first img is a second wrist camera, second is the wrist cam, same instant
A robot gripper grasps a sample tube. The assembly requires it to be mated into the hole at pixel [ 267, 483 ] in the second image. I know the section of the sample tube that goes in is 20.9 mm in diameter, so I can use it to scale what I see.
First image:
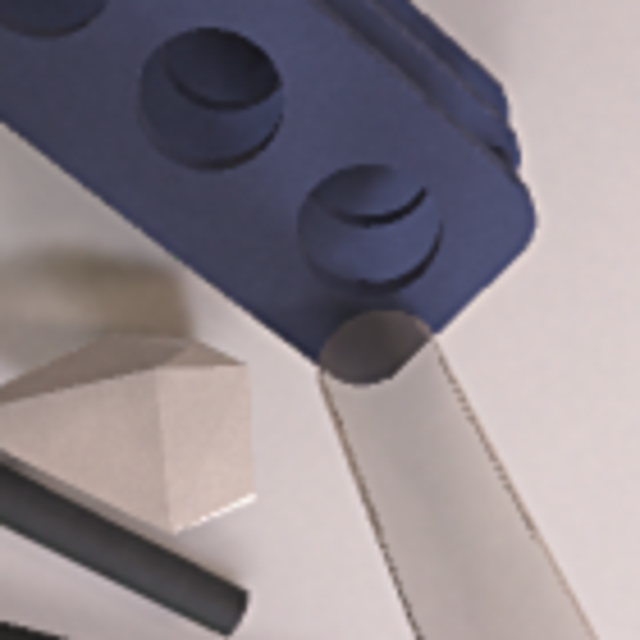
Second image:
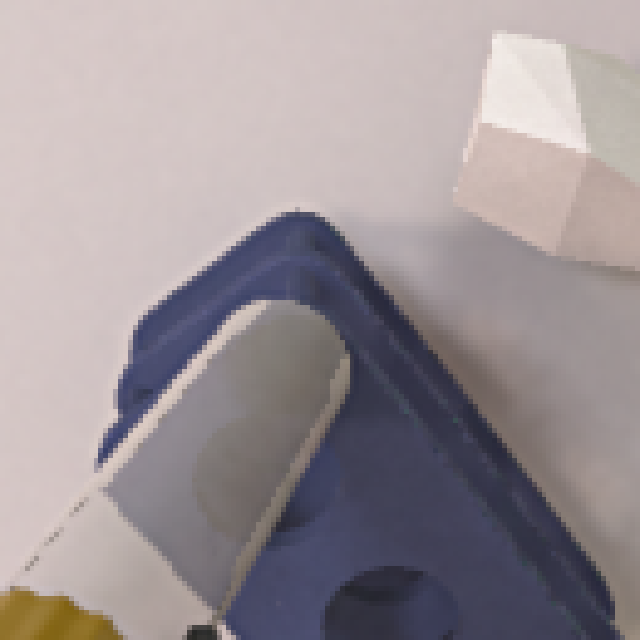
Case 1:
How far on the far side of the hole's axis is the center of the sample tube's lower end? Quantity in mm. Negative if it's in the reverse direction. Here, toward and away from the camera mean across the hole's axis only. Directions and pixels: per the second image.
-22
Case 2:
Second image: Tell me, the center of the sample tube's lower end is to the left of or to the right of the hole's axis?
right
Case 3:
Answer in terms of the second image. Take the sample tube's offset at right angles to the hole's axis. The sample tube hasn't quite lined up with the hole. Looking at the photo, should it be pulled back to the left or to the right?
It should be pulled back to the left.
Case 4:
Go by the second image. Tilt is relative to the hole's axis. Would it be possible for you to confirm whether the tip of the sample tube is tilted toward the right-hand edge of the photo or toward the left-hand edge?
It is tilted toward the right-hand edge.
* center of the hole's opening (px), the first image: (368, 232)
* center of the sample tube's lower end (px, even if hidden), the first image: (377, 363)
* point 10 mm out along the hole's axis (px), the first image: (368, 259)
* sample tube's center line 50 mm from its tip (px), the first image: (459, 542)
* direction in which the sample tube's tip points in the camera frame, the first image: [-0.37, -0.54, 0.75]
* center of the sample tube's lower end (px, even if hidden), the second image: (282, 364)
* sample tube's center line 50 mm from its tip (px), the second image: (188, 499)
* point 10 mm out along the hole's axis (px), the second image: (266, 512)
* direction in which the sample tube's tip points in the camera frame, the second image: [0.30, -0.48, 0.82]
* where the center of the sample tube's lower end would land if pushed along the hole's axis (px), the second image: (282, 354)
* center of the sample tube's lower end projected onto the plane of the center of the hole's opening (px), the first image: (377, 350)
